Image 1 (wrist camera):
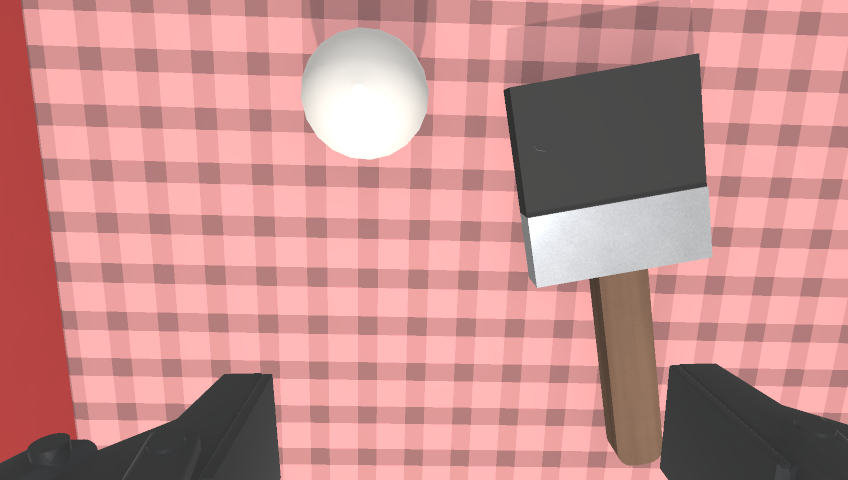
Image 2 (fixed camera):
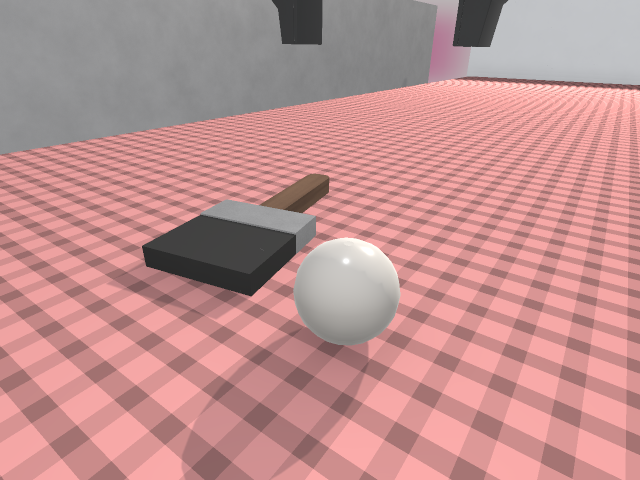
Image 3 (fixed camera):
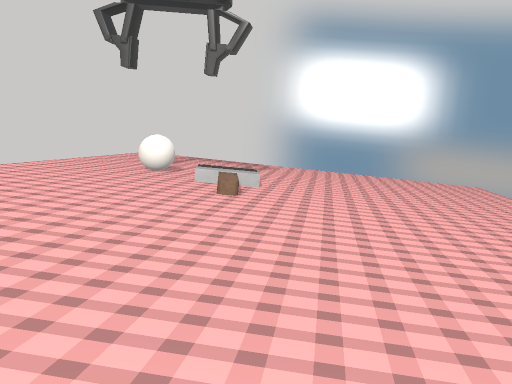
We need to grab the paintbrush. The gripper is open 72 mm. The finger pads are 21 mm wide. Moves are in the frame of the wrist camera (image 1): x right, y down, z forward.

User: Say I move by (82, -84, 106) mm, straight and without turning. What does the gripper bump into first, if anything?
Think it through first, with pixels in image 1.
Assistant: Path of the gripper's tip: (471, 421) to (654, 113)
Height above the table: 104 mm to -16 mm
After 122 mm, a finger hits the paintbrush at (525, 121).
Answer: The paintbrush

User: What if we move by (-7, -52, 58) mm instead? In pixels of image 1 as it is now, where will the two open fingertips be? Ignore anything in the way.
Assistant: (310, 182) and (550, 179)

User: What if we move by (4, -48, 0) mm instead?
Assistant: (299, 164) and (685, 158)
